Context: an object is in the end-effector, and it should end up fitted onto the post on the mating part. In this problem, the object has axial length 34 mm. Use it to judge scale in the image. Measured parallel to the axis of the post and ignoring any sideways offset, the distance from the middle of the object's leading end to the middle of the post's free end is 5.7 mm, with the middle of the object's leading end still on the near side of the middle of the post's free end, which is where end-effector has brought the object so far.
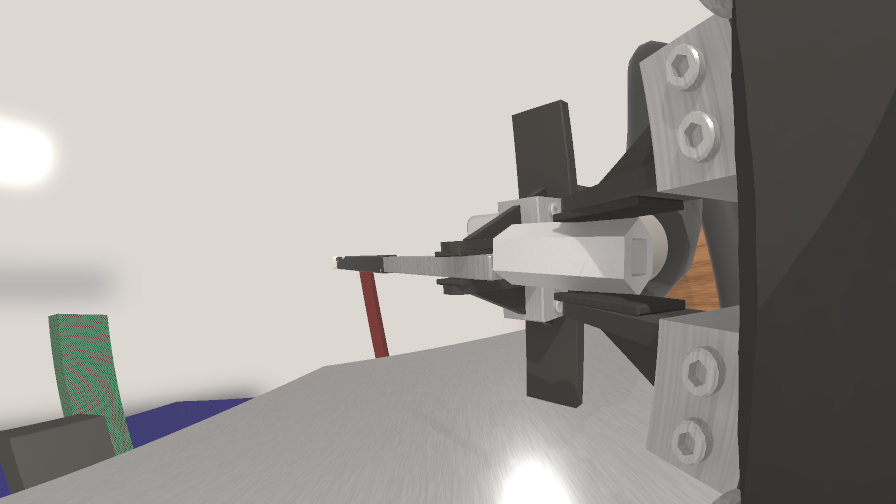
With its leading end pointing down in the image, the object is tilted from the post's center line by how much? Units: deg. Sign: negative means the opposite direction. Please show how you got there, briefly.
Leading end at [511, 254]
30 mm back along its center line: [622, 256]
If it were straight, that would be at [615, 252]
The difference has a component of 4.6 px down in the image
At about 5.44 px/mm, that's 4.6 / 5.44 = 0.8 mm
Its rear end leans asin(0.8 / 30) = 2° that way, so its leading end points up in the image
So: -2

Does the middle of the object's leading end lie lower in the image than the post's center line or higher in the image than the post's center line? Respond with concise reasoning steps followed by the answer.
Leading end at [511, 254], post at [500, 267]
Gap along the axis ≈ 5.7 mm
Pushed straight on, it lands at [496, 254]
Its miss has a component of 12.5 px up in the image
Scale that way ≈ 3.95 px/mm
Offset = 12.5 / 3.95 = 3.2 mm
So: Higher

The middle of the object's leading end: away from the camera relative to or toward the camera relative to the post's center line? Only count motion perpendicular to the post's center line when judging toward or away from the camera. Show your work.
Leading end at [511, 254], post at [500, 267]
Gap along the axis ≈ 5.7 mm
Pushed straight on, it lands at [496, 254]
Its miss has a component of 3.8 px toward the camera
Scale that way ≈ 3.09 px/mm
Offset = 3.8 / 3.09 = 1.2 mm
So: Toward

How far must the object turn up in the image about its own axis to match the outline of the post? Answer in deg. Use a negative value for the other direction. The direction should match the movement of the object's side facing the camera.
-3

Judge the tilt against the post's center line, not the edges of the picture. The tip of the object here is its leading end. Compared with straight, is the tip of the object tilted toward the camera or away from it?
The tip is tilted 5° toward the camera.

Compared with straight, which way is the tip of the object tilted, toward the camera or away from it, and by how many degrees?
Toward the camera, 5°

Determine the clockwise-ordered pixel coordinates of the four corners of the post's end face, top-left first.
[491, 257], [507, 255], [509, 276], [492, 278]

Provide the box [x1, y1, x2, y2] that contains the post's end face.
[491, 255, 509, 278]

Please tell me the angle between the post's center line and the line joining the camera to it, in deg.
39°
